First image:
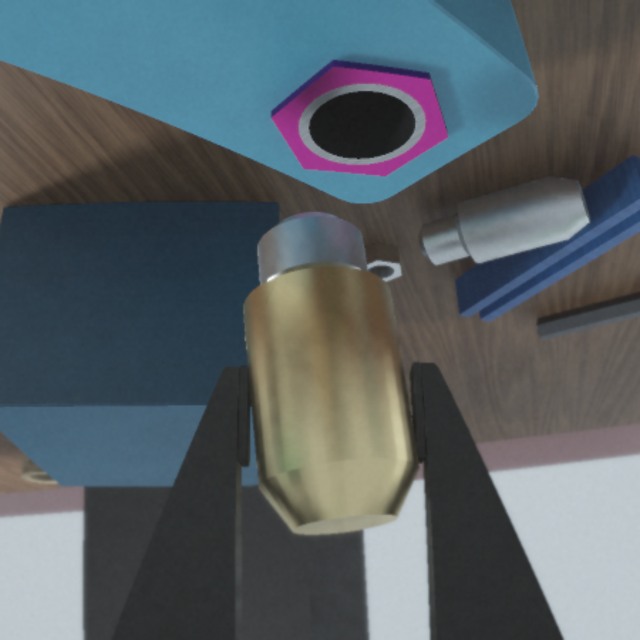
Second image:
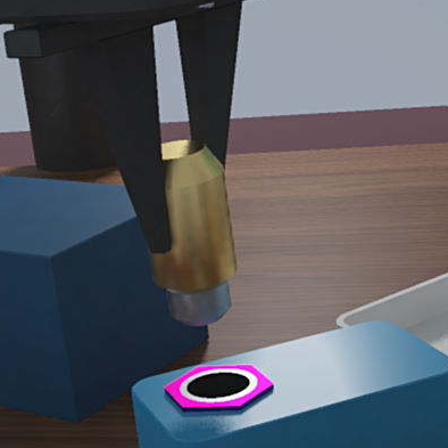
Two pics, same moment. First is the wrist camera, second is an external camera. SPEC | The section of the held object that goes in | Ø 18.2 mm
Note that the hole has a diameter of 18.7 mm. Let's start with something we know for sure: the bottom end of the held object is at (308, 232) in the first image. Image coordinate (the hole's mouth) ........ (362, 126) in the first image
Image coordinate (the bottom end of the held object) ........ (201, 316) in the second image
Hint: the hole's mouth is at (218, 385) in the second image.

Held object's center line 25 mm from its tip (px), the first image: (325, 365)
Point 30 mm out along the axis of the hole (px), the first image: (374, 273)
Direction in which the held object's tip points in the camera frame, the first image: [-0.12, -0.95, 0.28]
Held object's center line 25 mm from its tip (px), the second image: (189, 236)
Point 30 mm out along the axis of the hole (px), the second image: (207, 287)
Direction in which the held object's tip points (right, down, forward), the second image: [0.13, 0.88, 0.45]
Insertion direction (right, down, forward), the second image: [0.10, 0.92, 0.39]
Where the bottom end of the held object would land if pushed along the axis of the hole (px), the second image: (207, 368)
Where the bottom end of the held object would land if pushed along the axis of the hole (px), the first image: (306, 157)

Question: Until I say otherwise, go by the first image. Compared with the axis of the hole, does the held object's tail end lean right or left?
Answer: Right

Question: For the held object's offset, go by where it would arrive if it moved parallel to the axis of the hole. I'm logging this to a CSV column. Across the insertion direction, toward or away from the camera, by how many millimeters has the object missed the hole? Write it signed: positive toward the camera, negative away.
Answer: -8.1
